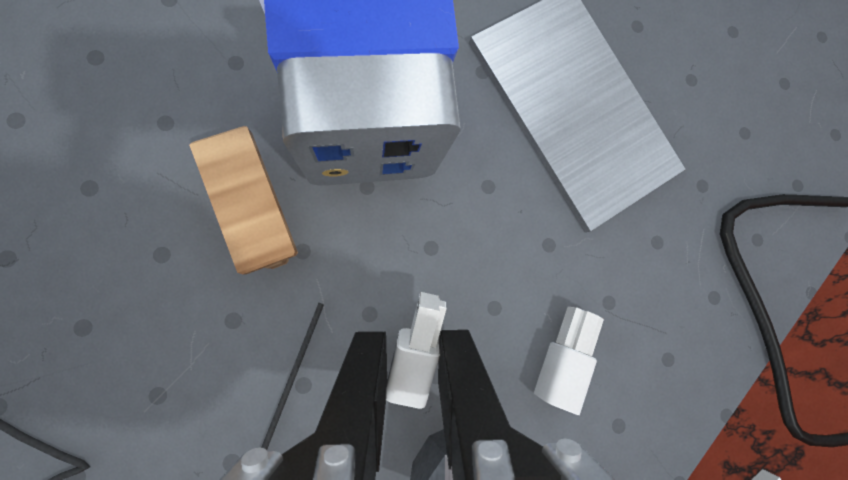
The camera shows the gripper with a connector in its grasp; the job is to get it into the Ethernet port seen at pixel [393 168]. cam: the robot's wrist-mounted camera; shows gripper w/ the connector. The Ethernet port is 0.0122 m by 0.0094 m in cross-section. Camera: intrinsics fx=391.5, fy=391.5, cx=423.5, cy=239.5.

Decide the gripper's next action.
Swing the connector's tail end 19 deg right and 23 deg to the near side, pivoting on its leading end. Turn it 7 deg clockwise, as seen from its tail end. Shift the connector 6.9 mm left and 2.4 mm to the near side. Then push it straight in.
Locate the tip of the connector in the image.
[429, 300]
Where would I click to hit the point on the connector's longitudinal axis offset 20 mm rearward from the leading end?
[416, 353]
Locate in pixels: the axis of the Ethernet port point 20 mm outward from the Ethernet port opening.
[400, 229]
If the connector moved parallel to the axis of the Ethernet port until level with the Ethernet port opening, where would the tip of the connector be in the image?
[414, 168]
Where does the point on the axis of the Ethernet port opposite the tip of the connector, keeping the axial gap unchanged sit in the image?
[408, 303]
